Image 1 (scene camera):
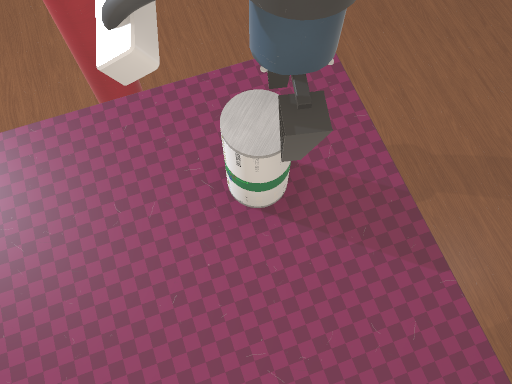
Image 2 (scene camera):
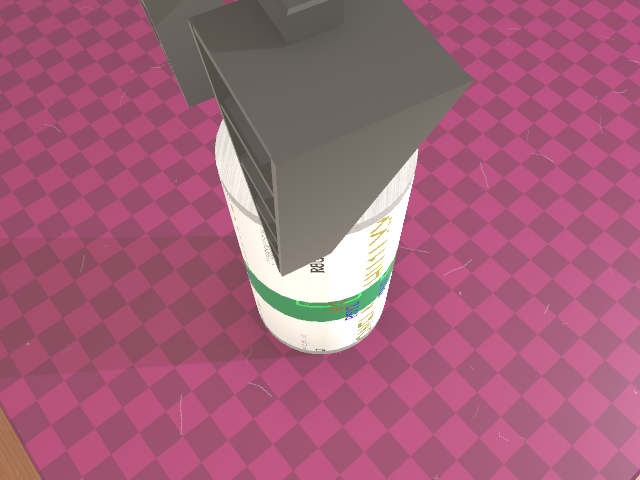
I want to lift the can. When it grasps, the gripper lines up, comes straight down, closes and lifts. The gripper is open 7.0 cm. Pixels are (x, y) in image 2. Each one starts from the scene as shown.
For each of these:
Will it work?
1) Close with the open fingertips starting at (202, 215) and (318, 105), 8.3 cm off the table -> No
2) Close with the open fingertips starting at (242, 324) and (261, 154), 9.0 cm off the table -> No
